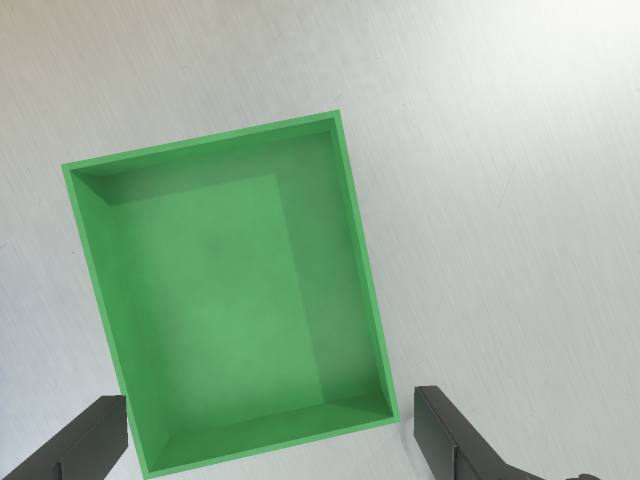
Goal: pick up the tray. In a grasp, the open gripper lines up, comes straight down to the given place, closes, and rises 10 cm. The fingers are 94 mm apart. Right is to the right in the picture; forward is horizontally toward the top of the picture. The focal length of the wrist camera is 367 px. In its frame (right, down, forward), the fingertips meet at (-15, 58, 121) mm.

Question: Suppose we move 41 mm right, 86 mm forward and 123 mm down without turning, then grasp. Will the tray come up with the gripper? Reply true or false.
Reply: true

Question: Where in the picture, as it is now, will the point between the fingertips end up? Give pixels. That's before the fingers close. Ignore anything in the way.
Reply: (349, 183)

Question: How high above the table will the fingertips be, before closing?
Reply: 19 mm

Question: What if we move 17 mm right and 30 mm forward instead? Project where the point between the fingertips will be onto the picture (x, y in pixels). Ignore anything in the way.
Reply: (326, 327)

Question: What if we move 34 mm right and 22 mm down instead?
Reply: (364, 383)

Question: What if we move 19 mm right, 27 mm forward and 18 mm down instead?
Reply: (326, 318)

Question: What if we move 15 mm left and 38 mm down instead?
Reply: (244, 368)

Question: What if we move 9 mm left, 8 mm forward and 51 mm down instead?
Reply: (262, 338)
